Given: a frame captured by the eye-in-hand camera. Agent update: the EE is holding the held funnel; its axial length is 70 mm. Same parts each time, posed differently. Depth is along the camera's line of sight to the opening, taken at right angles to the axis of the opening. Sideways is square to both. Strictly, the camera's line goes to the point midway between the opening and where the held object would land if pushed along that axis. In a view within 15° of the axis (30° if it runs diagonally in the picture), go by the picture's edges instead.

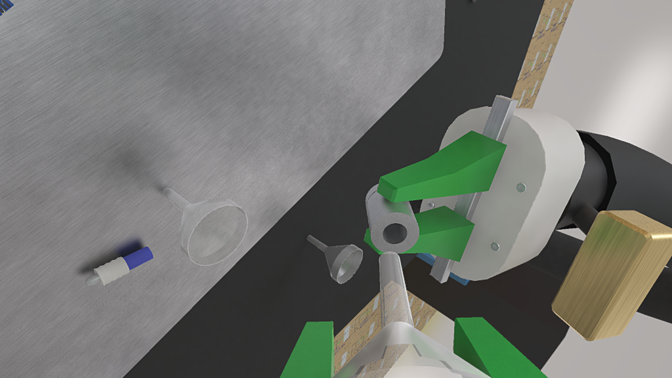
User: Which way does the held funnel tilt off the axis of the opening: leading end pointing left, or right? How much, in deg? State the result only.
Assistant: right, 3°
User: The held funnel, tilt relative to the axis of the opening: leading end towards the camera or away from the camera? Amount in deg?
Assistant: 0°
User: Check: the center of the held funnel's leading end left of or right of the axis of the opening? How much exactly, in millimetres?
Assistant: left, 4.2 mm
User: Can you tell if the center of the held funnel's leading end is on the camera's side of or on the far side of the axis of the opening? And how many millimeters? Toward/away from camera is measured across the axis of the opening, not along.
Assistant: camera's side, 8.0 mm
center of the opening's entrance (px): (394, 233)
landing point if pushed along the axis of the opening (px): (380, 219)

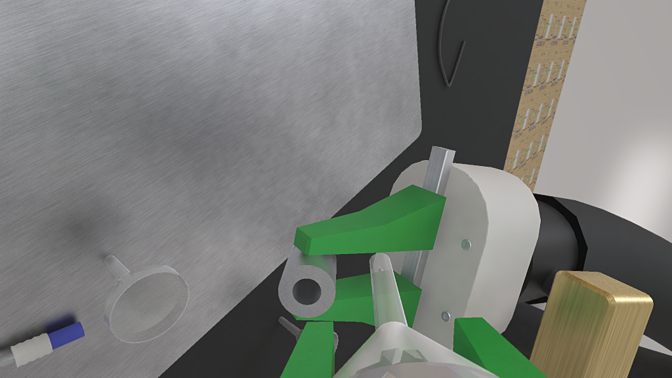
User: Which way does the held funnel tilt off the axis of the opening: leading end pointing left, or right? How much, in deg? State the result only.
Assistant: left, 1°
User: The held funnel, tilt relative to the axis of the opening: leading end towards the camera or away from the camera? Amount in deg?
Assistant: towards, 13°
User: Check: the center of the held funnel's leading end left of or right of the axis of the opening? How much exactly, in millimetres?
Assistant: right, 24.7 mm
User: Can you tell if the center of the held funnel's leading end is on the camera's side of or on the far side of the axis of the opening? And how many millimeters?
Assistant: camera's side, 11.2 mm
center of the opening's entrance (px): (306, 291)
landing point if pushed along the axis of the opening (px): (379, 260)

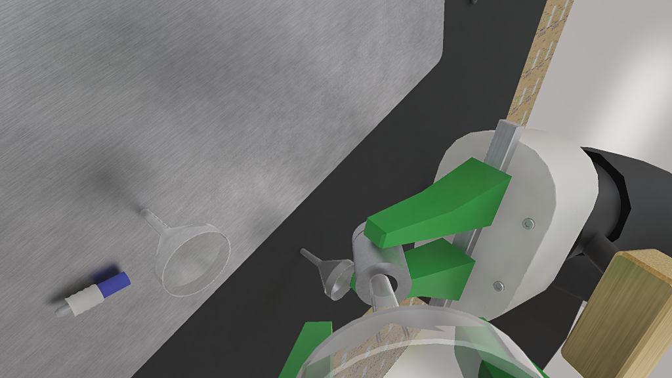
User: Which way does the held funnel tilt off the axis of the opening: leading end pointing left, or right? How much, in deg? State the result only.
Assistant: left, 2°
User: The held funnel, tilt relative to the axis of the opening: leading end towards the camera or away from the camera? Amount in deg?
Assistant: away, 15°
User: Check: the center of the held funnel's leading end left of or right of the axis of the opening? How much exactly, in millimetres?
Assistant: left, 1.3 mm
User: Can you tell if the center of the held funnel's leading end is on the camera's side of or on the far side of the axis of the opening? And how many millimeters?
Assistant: camera's side, 3.6 mm
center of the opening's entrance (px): (383, 285)
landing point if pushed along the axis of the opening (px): (378, 278)

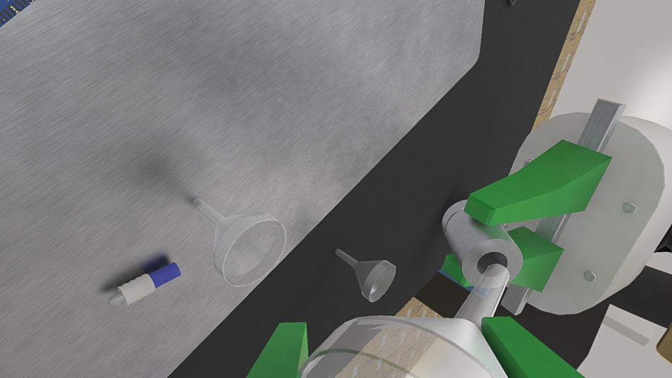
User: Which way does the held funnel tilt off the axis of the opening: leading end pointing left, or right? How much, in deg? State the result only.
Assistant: right, 28°
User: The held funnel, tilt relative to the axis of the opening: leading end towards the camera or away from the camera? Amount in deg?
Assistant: away, 21°
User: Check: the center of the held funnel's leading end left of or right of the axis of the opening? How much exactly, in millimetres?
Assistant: right, 0.1 mm
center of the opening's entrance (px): (492, 264)
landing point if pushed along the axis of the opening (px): (492, 264)

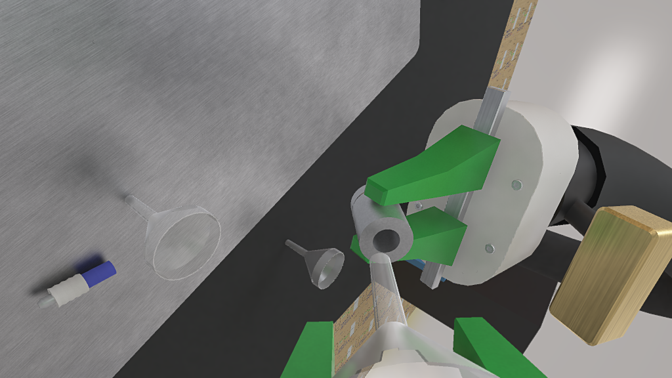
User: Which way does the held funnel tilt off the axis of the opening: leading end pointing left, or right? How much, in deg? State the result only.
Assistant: right, 4°
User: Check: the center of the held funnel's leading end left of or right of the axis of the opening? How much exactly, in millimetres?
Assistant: left, 4.3 mm
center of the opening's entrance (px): (386, 241)
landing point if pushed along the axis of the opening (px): (374, 242)
